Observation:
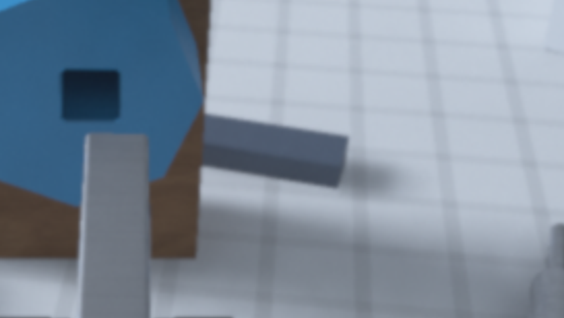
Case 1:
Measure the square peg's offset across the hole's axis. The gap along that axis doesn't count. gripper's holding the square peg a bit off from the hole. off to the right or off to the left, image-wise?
to the right
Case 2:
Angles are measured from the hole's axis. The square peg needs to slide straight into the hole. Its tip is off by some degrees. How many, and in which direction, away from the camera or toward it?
2.1 degrees, toward the camera.
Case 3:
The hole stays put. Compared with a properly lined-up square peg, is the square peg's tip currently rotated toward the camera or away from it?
The tip is rotated 2.1° toward the camera.
